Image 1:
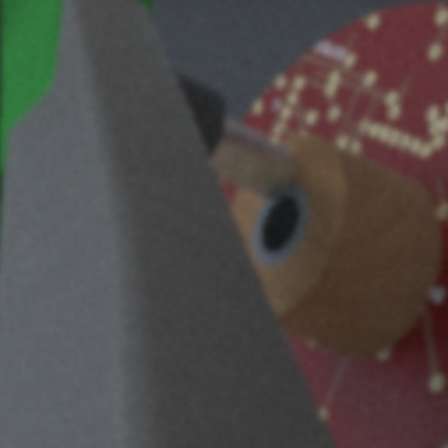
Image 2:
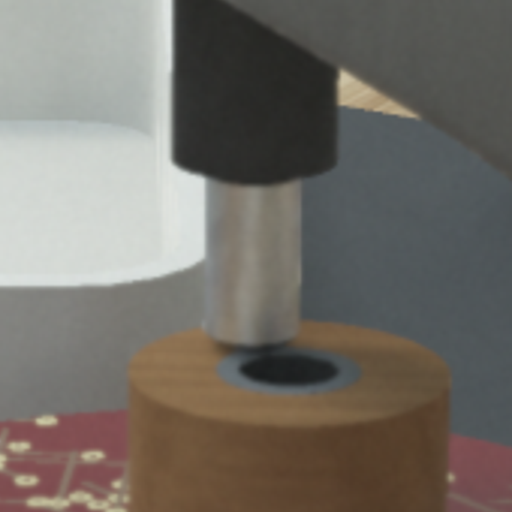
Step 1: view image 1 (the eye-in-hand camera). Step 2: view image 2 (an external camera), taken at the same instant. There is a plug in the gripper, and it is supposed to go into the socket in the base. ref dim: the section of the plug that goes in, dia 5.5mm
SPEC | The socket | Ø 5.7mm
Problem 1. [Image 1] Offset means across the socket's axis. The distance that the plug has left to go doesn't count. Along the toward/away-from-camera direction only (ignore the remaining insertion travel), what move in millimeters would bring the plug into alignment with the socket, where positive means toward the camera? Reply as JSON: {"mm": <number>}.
{"mm": 2}
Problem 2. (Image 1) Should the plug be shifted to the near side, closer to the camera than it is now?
Yes
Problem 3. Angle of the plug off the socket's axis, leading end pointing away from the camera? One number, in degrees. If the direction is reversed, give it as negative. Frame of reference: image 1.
0
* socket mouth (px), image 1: (280, 224)
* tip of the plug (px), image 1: (283, 176)
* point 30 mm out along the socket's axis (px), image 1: (19, 108)
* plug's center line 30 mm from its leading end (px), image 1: (28, 56)
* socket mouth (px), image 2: (288, 371)
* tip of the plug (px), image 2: (251, 343)
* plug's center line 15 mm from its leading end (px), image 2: (254, 91)
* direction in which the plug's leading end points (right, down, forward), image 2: [0.01, 0.96, 0.28]
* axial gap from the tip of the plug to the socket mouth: 0 mm
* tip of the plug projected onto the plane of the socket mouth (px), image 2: (251, 345)
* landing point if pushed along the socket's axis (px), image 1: (284, 177)
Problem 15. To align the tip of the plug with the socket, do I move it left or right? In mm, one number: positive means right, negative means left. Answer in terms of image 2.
2
